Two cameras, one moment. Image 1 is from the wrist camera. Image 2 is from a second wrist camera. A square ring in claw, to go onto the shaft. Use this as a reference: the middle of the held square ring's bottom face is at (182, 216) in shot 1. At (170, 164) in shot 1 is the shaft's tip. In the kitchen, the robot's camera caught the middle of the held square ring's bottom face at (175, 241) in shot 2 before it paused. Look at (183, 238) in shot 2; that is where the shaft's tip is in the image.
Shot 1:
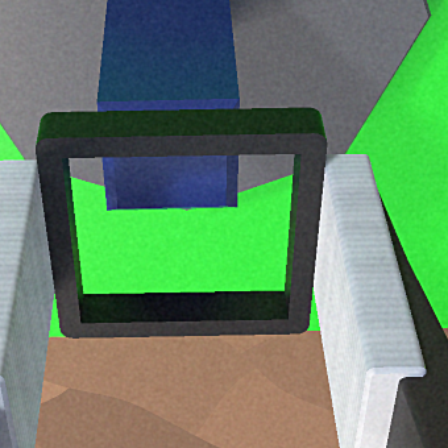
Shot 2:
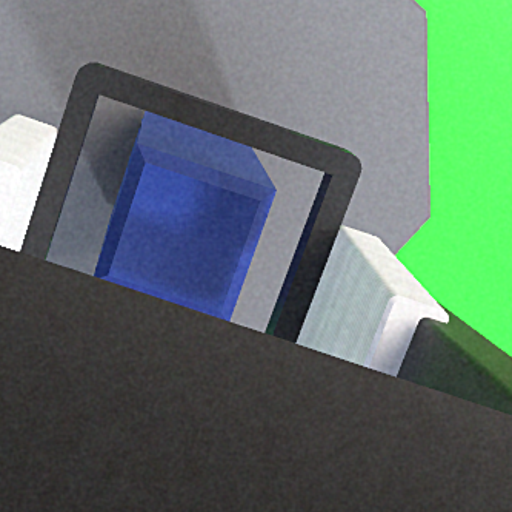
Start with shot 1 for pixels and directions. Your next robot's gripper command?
It's lined up and straight, so push it straight on.
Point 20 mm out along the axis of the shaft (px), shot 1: (170, 251)
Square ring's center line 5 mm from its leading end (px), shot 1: (183, 238)
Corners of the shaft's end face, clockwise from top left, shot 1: (110, 119), (227, 117), (226, 206), (117, 208)
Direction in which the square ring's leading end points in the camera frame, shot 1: [-0.01, -0.63, 0.78]
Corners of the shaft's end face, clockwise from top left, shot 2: (145, 162), (260, 200), (220, 312), (107, 275)
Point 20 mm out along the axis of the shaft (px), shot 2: (185, 268)
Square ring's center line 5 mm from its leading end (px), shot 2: (175, 248)
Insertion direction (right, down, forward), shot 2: [0.00, -0.22, 0.98]
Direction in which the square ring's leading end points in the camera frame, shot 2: [0.00, -0.22, 0.98]
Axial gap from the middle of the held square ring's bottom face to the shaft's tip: 10.9 mm
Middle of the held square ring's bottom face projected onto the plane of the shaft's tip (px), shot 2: (175, 226)
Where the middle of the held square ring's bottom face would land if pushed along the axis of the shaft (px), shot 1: (181, 171)
